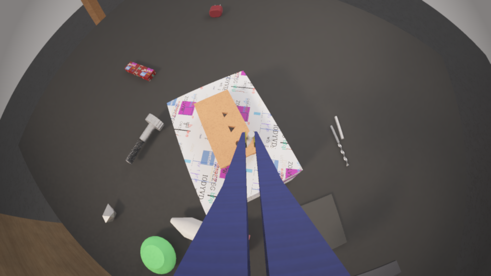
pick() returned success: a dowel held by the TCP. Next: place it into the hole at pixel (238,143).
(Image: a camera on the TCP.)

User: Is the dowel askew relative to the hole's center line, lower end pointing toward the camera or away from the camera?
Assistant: Away
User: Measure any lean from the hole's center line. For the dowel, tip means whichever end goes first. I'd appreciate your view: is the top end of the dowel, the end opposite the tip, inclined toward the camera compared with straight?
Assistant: Yes
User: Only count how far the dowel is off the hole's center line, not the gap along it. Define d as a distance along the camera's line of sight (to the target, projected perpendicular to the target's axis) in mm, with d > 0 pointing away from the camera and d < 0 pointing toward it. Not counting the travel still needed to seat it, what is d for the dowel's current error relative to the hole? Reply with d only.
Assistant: -5.4
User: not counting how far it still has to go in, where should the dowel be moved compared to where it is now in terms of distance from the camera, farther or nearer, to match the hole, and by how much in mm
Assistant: farther, 5.4 mm
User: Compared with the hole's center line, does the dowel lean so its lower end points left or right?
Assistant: Left
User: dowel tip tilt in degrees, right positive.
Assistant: -7
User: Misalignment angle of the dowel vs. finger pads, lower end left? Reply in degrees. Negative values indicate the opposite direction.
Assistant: +8
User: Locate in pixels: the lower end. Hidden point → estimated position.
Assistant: (246, 145)
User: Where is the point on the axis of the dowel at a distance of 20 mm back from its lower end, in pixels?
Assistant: (248, 139)
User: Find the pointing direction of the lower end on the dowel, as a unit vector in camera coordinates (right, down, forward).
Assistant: [-0.12, 0.24, 0.96]
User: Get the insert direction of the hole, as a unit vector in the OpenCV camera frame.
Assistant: [0.02, 0.37, 0.93]
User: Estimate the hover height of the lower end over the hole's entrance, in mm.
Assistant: 6.3
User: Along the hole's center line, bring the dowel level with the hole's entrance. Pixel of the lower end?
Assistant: (246, 147)
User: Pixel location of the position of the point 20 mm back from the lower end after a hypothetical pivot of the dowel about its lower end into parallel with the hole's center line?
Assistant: (245, 136)
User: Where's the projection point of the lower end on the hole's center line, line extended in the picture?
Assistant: (238, 140)
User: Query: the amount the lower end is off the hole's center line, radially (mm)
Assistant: 8.0
